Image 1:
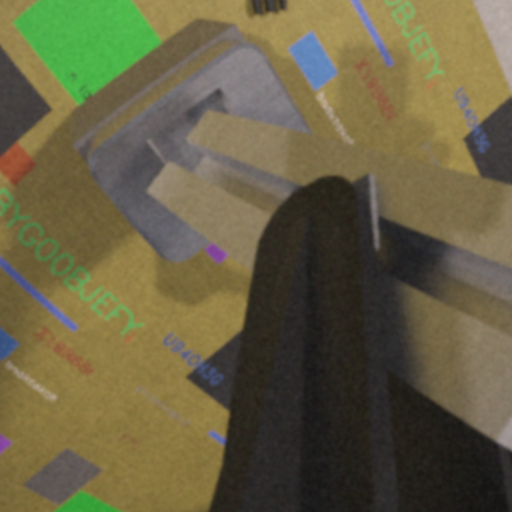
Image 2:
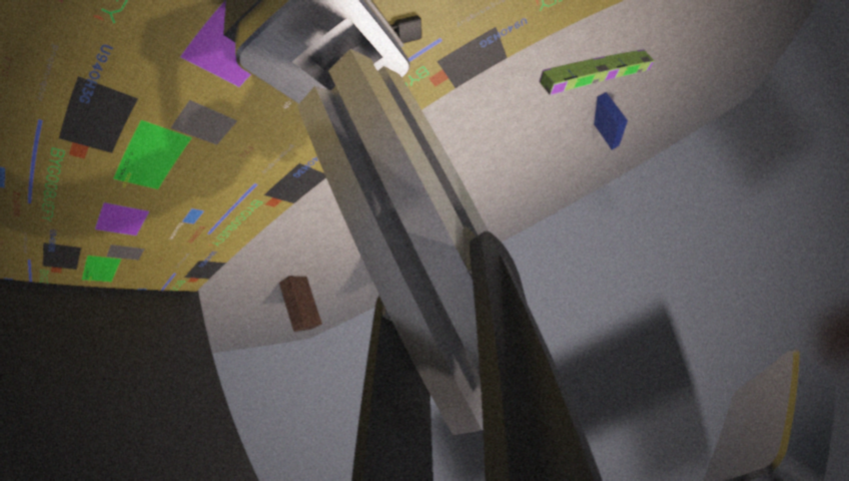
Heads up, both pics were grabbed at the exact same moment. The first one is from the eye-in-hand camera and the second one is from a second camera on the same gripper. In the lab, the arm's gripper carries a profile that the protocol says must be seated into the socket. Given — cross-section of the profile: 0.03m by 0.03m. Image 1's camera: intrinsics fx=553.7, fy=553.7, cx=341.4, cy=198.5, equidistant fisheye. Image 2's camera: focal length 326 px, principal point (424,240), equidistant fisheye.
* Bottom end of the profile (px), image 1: (212,179)
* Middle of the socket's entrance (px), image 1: (207,147)
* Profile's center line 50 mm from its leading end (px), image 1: (297,222)
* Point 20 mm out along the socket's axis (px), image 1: (222,163)
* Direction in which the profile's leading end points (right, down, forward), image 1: [-0.58, -0.23, 0.78]
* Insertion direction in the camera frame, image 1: [-0.45, -0.33, 0.83]
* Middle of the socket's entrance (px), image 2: (339,58)
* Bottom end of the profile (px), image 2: (349,87)
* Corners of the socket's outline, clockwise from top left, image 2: (292,61), (348,17), (384,57), (333,93)
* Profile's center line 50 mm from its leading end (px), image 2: (405,198)
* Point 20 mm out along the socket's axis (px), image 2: (351,85)
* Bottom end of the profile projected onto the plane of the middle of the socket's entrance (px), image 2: (334,50)
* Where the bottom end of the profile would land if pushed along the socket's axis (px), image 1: (193,155)

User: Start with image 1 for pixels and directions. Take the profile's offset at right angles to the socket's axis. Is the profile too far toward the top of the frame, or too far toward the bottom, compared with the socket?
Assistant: Too far toward the bottom

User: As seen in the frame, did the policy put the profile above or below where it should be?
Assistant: Below

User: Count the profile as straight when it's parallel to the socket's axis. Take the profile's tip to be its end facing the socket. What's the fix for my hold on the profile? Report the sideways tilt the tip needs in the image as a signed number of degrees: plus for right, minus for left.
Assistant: 9°

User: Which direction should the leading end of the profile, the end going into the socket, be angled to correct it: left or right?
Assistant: right

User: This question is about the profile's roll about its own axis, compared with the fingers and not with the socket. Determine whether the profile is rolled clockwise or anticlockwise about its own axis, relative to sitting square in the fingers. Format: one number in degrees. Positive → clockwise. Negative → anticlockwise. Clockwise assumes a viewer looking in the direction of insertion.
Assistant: 0

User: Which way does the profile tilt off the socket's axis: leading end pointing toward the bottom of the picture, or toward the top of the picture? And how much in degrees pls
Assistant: Down, 5 degrees

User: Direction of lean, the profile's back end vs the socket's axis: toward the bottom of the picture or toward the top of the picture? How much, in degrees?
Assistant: Up, 5 degrees

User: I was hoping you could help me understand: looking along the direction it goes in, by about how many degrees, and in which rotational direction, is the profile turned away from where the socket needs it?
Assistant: 13° counterclockwise

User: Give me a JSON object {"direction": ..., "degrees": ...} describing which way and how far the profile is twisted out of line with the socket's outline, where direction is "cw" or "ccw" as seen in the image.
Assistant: {"direction": "ccw", "degrees": 13}
